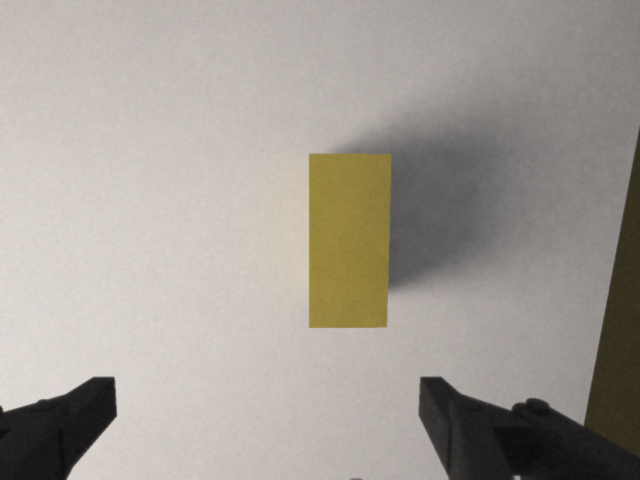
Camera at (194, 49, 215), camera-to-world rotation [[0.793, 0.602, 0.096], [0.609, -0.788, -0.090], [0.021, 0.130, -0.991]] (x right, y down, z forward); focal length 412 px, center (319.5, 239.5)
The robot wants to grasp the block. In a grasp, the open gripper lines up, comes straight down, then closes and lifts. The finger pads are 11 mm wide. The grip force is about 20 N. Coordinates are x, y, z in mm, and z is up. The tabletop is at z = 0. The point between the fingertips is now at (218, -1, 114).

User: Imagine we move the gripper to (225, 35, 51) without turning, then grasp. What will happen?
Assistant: The fingers miss it, and close on air.
